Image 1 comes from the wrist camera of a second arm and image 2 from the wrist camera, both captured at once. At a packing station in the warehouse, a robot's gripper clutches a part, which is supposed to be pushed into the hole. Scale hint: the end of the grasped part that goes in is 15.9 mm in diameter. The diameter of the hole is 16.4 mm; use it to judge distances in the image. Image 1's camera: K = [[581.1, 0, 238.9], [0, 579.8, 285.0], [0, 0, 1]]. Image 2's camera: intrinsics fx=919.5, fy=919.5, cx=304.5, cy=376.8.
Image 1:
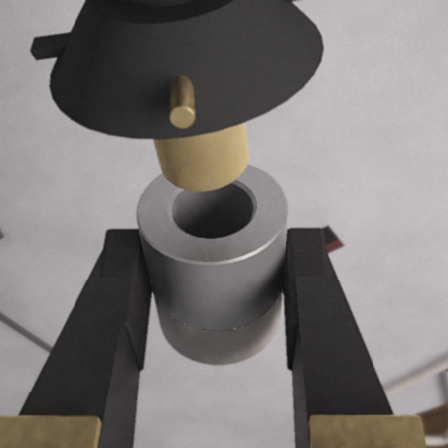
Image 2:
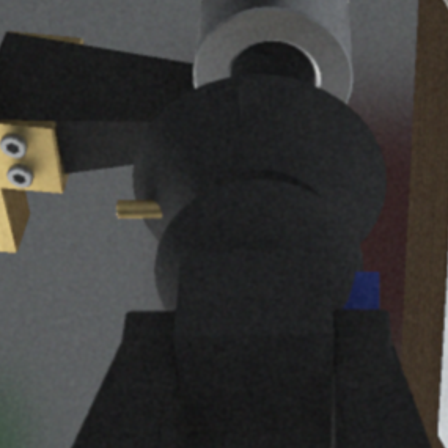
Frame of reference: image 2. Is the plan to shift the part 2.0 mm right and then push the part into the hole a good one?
Not yet. Swing the part's tail end 5° away from the camera, pivoting on its leading end. Then make that move, and guide it straight in.
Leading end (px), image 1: (205, 163)
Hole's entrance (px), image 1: (212, 205)
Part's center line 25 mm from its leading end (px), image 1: (179, 27)
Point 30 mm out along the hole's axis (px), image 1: (201, 66)
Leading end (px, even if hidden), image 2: (260, 120)
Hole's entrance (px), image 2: (273, 81)
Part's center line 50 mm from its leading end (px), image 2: (259, 314)
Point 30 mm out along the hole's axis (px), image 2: (270, 189)
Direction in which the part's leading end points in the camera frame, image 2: [-0.03, -0.74, 0.67]
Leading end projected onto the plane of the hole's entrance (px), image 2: (262, 78)
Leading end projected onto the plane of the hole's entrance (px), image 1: (209, 213)
